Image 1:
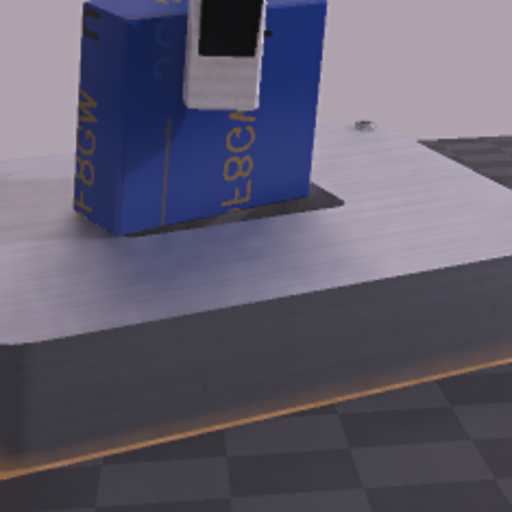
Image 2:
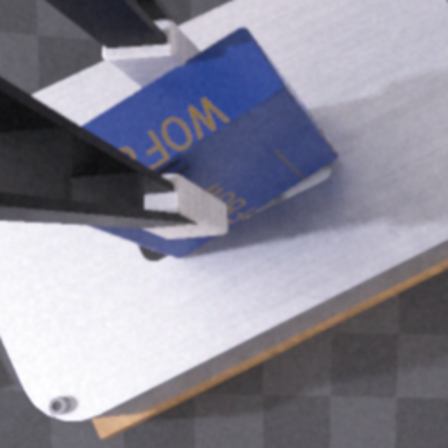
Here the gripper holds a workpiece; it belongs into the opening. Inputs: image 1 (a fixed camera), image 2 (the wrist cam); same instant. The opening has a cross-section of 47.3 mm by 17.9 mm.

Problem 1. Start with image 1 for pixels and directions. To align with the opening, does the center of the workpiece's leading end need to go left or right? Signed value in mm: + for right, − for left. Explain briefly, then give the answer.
Leading end at (194, 203), opening at (216, 204)
Gap along the axis ≈ 0.1 mm
Pushed straight in, it lands at (194, 204)
Its miss has a component of 22.5 px left
Scale that way ≈ 5.53 px/mm
Offset = 22.5 / 5.53 = 4.1 mm
=> 4.1
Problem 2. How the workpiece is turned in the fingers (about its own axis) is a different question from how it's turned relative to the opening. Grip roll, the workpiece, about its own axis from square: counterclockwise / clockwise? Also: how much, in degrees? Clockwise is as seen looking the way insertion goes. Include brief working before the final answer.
Across its leading end, its midline runs from (94, 223) to (285, 185)
Square in the fingers, that would run from (75, 201) to (309, 205)
So it's rolled about 29° counterclockwise
=> counterclockwise, 29 deg
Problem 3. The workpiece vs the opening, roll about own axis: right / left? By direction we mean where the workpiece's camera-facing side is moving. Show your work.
Across its leading end, its midline runs from (94, 223) to (285, 185)
Matched to the opening, that would run from (87, 218) to (293, 189)
So it's rolled about 7° right
=> right
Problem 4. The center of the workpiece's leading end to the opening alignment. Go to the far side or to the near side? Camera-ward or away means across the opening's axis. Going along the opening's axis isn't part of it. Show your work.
Image 1: leading end at (194, 203), opening at (216, 204)
Image 2: leading end at (243, 183), opening at (225, 185)
Let g be the gap along the axis, d the offset away from image 1's camera, and s the offset to the right in image 1
s ≈ -4.1 mm
In image 1 it looks -0.2 mm out along the axis: 0.94 g + 0.35 d = -0.2
In image 2 it looks -2.7 mm across the axis (down is positive): 0.87 d + 0.5 s = -2.7
Solving: g = 0.1 mm, d = -0.7 mm
=> far side
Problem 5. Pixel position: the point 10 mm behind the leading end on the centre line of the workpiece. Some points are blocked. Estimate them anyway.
(198, 151)
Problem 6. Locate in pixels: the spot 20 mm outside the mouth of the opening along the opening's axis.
(225, 99)
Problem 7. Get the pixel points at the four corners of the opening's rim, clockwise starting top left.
(76, 203), (298, 174), (351, 205), (123, 239)
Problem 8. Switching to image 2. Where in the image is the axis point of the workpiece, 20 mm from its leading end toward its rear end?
(204, 155)
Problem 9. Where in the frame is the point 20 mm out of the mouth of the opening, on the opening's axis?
(184, 157)
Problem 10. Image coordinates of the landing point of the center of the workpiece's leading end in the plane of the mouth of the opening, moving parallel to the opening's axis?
(243, 183)
